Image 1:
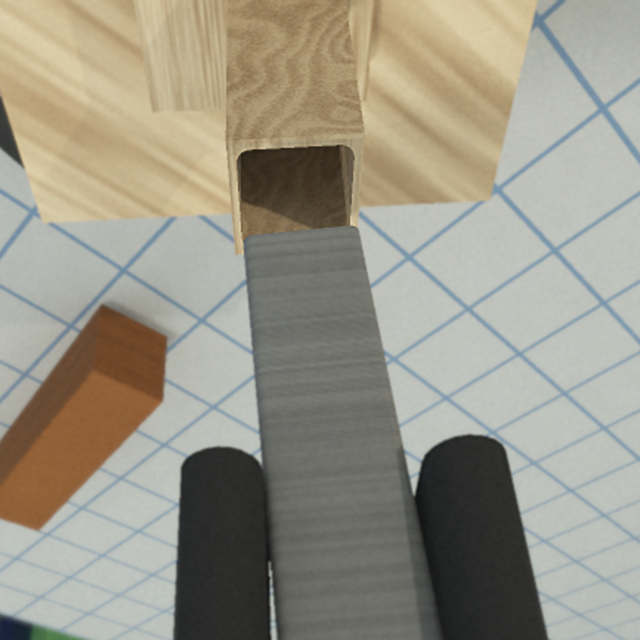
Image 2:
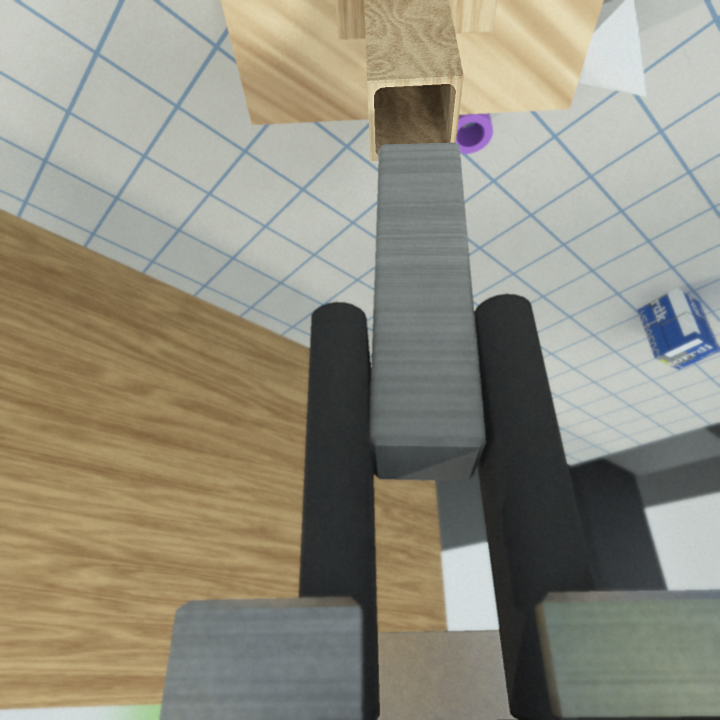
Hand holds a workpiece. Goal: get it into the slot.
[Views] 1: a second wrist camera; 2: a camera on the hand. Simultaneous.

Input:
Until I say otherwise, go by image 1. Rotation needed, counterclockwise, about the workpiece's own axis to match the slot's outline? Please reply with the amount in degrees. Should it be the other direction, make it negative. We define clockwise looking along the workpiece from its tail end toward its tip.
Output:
-1
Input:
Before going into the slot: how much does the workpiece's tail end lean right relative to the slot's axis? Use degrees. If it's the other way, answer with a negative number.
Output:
3
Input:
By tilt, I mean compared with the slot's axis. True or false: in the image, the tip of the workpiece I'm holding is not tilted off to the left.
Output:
False
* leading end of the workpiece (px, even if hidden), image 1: [301, 272]
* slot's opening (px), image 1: [295, 200]
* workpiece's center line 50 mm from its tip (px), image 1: [349, 620]
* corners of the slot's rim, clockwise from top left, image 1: [235, 150], [355, 144], [348, 244], [242, 249]
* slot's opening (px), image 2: [413, 123]
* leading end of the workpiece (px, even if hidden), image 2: [418, 173]
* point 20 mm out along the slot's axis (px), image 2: [420, 190]
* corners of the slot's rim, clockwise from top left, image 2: [373, 87], [456, 83], [449, 154], [375, 157]
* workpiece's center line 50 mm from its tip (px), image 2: [423, 412]
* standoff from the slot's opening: 15.3 mm
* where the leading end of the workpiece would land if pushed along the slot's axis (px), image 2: [412, 123]
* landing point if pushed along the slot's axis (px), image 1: [296, 199]
